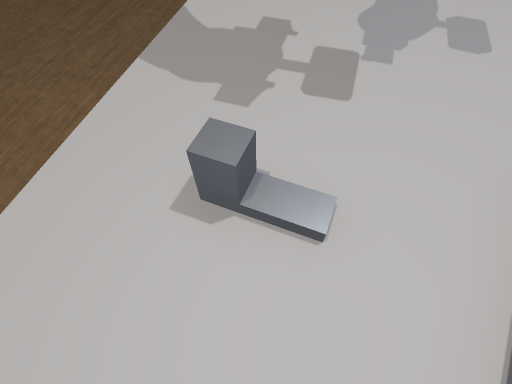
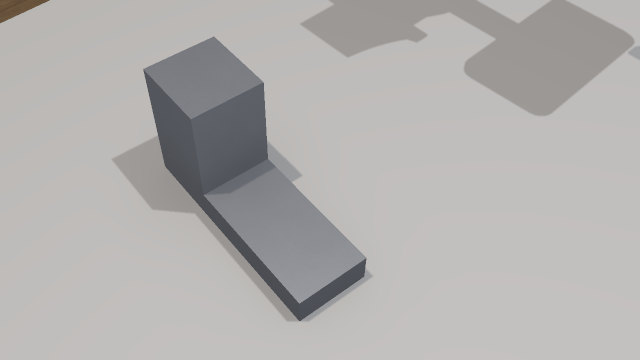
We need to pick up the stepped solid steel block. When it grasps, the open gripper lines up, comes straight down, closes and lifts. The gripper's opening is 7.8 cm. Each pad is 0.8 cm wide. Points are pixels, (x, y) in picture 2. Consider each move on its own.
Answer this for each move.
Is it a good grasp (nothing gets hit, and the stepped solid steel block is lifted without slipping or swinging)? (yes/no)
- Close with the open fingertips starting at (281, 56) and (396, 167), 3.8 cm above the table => no
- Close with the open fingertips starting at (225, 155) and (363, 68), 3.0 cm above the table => no
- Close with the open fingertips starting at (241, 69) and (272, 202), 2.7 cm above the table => no
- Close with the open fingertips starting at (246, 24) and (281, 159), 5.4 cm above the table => no
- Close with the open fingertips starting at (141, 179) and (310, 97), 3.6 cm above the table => yes
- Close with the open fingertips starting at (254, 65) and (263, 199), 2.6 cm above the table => no
